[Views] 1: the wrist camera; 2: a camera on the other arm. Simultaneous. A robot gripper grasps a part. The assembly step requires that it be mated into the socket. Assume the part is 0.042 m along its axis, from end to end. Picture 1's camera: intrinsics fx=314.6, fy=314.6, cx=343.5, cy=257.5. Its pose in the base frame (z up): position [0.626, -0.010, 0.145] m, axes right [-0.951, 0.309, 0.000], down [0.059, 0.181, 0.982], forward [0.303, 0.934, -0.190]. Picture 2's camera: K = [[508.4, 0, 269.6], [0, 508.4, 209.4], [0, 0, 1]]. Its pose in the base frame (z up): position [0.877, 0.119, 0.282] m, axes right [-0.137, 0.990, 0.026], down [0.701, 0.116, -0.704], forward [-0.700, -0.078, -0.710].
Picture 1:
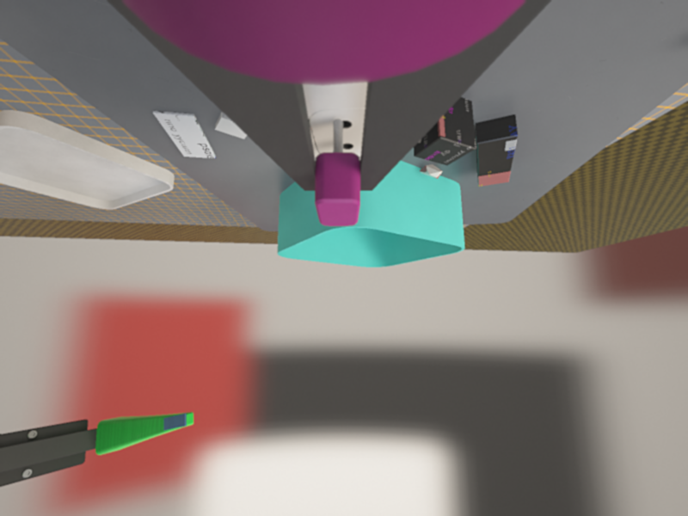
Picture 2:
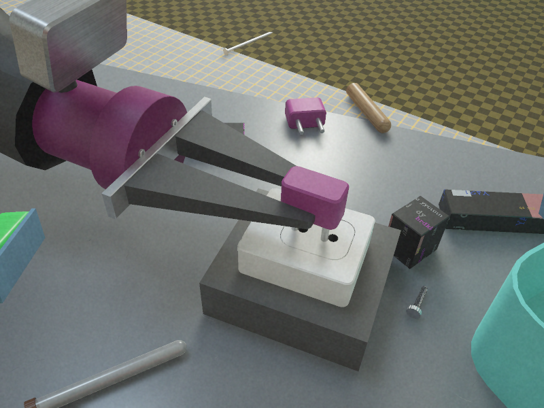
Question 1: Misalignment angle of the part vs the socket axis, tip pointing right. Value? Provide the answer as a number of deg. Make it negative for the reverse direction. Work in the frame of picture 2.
0
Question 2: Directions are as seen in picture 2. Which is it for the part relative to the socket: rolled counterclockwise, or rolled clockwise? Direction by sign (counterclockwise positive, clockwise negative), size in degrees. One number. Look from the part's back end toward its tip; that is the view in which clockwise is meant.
-4
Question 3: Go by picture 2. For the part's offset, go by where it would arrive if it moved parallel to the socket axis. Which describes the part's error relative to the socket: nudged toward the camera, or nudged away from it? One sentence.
It's nudged toward the camera.
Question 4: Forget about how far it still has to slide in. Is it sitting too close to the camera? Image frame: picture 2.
Yes
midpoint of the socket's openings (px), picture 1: (346, 136)
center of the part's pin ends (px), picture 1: (338, 133)
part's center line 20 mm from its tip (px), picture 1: (338, 172)
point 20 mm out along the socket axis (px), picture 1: (346, 173)
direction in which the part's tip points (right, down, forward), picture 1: [0.00, -0.98, 0.19]
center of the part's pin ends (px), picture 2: (309, 234)
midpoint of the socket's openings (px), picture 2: (317, 233)
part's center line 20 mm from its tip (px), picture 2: (312, 210)
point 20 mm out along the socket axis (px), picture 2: (321, 209)
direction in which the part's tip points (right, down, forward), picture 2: [-0.03, 0.70, 0.71]
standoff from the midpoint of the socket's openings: 1 mm
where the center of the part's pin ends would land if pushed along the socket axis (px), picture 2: (309, 235)
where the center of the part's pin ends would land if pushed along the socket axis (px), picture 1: (338, 131)
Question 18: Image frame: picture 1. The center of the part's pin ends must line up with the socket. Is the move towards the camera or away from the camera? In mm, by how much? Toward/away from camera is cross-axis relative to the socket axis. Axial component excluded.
4 mm away
